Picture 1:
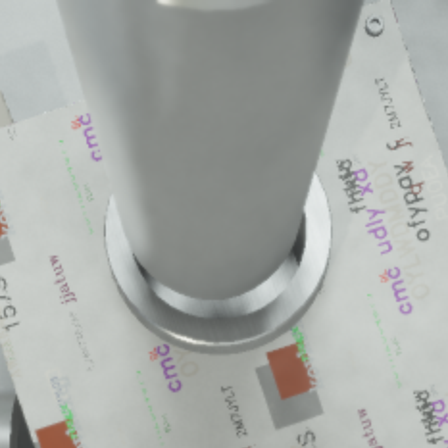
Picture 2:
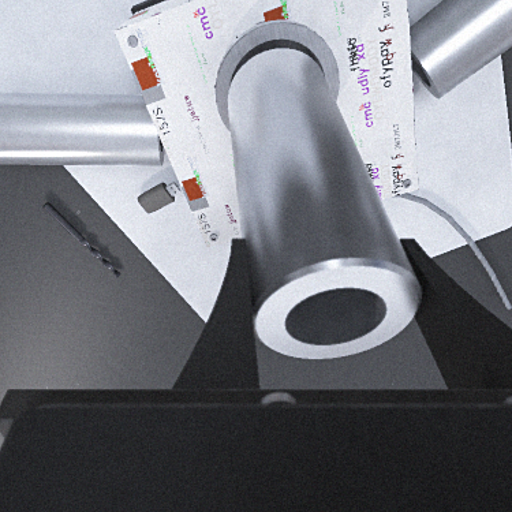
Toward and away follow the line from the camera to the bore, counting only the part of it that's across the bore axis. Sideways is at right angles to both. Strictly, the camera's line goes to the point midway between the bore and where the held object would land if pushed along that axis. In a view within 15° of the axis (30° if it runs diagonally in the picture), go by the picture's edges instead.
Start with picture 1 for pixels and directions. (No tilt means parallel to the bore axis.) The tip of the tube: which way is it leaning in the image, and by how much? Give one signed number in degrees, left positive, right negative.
2°

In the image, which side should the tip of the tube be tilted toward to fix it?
Right

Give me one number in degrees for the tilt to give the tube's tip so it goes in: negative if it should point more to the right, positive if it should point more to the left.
-2°

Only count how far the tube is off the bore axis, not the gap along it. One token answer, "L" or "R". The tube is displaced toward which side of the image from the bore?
L

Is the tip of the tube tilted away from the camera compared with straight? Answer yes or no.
yes

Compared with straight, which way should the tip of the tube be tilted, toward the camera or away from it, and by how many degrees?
Toward the camera, 11°
